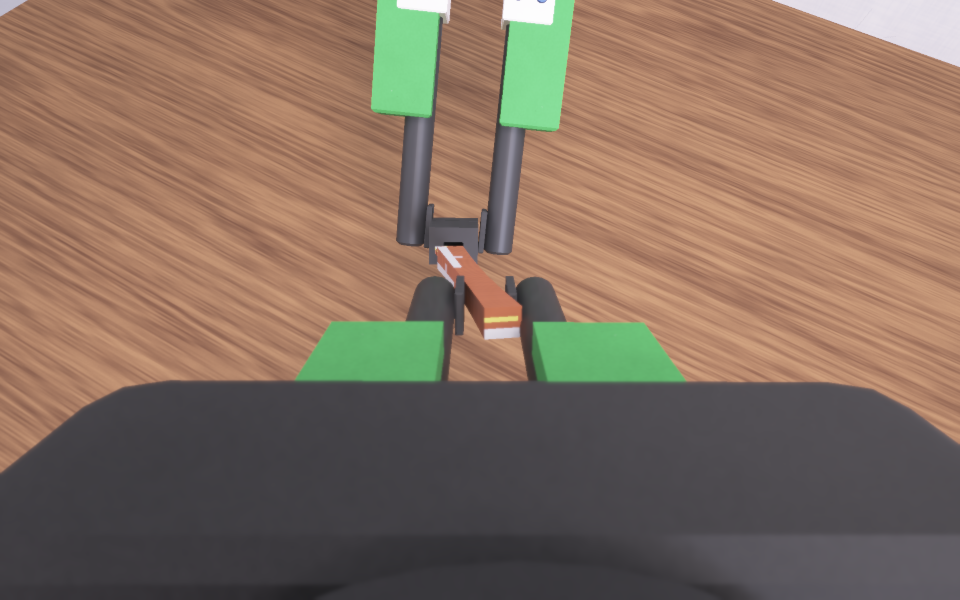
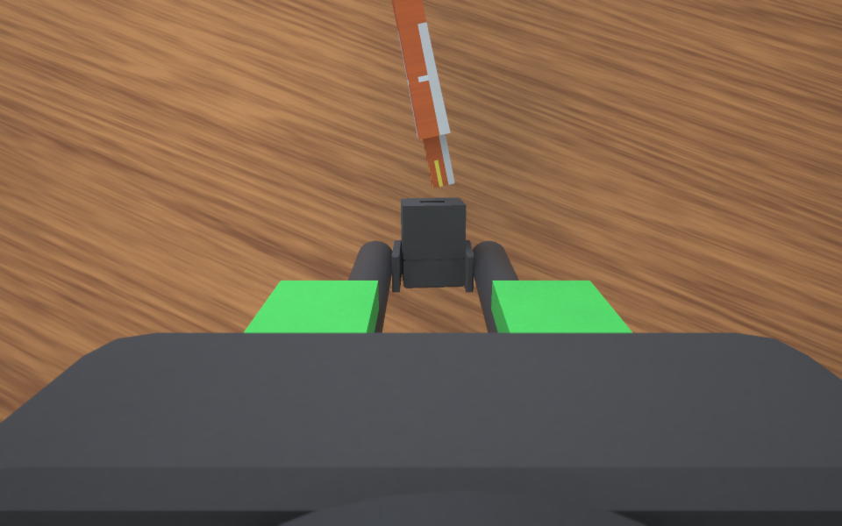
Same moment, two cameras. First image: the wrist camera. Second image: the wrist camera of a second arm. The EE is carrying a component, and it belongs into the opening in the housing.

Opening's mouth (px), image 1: (453, 246)
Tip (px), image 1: (443, 249)
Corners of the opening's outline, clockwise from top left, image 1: (443, 241), (463, 242), (463, 250), (443, 250)
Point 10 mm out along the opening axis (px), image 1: (452, 252)
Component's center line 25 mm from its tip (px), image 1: (455, 264)
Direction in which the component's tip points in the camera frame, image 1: [-0.21, -0.26, 0.94]
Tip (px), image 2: (443, 185)
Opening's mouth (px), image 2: (432, 201)
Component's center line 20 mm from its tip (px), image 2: (429, 114)
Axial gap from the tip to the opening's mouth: 4.6 mm
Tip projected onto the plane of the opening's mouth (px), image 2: (443, 201)
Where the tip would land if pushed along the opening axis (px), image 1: (444, 246)

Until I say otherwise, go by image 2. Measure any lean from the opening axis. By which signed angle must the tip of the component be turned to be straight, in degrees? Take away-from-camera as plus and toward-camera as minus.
-2°

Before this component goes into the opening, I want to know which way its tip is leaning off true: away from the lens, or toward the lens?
Away from the lens

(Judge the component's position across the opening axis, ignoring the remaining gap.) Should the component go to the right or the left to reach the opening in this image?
The left

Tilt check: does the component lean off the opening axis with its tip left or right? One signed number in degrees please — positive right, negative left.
12

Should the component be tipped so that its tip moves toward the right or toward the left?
Its tip should move toward the left.

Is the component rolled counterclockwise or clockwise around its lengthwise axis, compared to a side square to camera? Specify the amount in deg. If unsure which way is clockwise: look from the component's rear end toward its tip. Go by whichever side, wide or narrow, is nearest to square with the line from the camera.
6 degrees counterclockwise
